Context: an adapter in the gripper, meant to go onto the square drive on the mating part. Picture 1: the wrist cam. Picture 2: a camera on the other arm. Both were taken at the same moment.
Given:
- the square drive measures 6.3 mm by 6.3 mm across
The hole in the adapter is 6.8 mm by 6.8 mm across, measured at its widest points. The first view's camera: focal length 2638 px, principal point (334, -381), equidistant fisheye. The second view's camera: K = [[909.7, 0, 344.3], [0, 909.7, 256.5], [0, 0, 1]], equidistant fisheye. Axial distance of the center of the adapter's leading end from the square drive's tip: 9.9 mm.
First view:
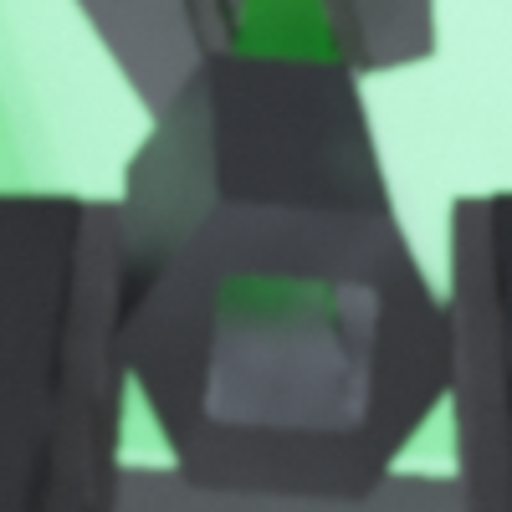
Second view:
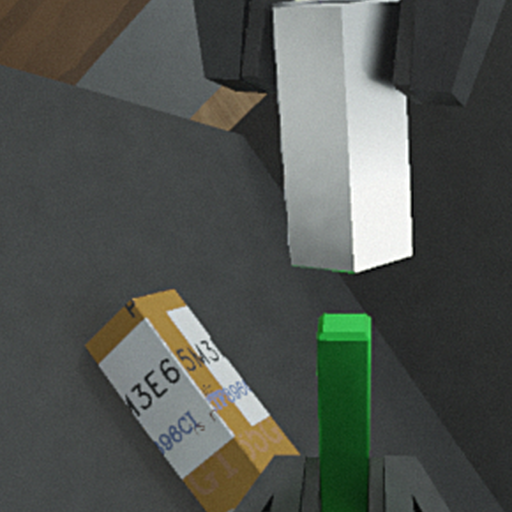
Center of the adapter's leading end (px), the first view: (267, 176)
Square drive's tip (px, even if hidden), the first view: (289, 155)
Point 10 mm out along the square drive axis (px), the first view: (285, 199)
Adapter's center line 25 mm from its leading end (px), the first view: (288, 330)
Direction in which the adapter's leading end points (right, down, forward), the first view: [-0.06, -0.07, 1.00]
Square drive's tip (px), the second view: (344, 322)
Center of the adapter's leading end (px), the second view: (348, 250)
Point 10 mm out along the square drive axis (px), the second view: (343, 245)
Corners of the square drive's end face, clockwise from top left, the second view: (323, 313), (366, 313), (366, 332), (321, 332)
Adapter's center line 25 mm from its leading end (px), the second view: (336, 30)
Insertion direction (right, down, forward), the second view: [0.00, 0.93, 0.38]
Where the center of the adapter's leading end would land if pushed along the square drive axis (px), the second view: (348, 328)
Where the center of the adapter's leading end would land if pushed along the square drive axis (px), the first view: (272, 133)
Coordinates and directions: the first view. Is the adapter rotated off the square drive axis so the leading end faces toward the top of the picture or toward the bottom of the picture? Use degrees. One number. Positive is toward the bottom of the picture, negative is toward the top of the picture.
-2
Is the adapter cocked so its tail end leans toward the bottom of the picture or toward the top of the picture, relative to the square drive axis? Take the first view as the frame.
Down
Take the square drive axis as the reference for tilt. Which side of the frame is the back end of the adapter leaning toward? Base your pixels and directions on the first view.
Right
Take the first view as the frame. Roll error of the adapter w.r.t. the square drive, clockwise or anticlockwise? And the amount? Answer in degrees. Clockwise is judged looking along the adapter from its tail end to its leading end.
Clockwise, 23°
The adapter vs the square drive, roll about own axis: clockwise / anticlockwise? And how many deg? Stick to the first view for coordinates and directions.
Clockwise, 23°
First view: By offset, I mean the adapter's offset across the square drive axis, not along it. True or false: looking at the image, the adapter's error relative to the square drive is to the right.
False
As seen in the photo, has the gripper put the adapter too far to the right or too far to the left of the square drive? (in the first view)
It has put it too far to the left.
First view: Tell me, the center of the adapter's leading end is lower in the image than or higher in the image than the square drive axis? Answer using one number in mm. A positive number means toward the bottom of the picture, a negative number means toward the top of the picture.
-1.3
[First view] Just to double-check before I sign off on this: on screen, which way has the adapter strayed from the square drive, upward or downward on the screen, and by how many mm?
Upward, 1.3 mm
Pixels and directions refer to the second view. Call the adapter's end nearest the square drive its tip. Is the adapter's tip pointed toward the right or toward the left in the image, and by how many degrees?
Toward the right, 3°
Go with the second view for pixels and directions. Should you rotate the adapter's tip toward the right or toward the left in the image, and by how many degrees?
Toward the left, 3°
